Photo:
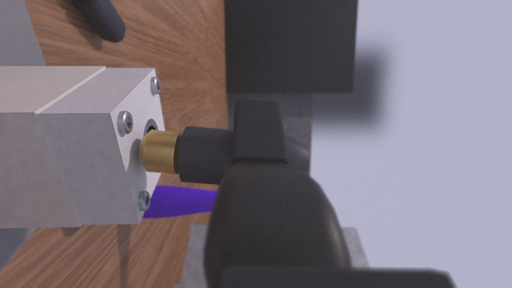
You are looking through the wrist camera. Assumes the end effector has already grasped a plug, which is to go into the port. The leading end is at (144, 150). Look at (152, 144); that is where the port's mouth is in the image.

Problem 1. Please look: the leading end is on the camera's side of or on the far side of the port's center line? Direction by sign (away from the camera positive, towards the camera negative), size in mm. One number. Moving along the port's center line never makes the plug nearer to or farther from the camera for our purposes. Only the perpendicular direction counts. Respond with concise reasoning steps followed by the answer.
Leading end at (144, 150), port at (152, 144)
Gap along the axis ≈ 2.0 mm
Pushed straight in, it lands at (138, 150)
Its miss has a component of 13.5 px towards the camera
Scale that way ≈ 0.95 px/mm
Offset = 13.5 / 0.95 = 14.2 mm
Answer: -14.2

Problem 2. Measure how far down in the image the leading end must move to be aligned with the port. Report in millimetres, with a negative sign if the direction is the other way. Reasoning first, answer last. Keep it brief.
Leading end at (144, 150), port at (152, 144)
Gap along the axis ≈ 2.0 mm
Pushed straight in, it lands at (138, 150)
Its miss has a component of 5.5 px down in the image
Scale that way ≈ 2.73 px/mm
Offset = 5.5 / 2.73 = 2.0 mm
Answer: -2.0
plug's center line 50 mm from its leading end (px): (289, 162)
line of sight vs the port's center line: 72°
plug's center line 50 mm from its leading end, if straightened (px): (290, 149)
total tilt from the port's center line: 5°
